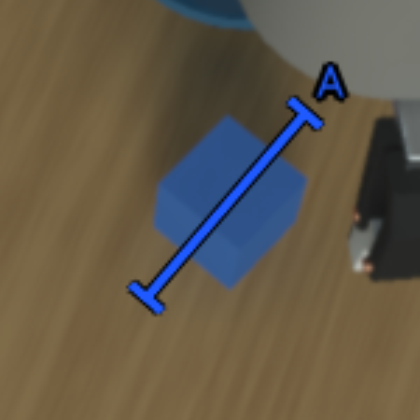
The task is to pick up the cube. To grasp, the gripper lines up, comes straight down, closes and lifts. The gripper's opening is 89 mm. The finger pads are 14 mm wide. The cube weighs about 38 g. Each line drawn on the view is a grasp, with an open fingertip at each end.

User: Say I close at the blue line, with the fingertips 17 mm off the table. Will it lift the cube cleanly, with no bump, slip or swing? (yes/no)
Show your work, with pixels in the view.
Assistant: Open fingertips: (146, 297) and (305, 113)
Way in: clear.
The fingers overlap it by 18 mm from their tips.
Width at the pads: 35 mm
Once gripped, the pads press on it head-on.
Weight: about 38 g
Center of mass: (228, 203), 1 mm horizontally from the middle of where it's gripped
The pads can hold that.
Answer: yes
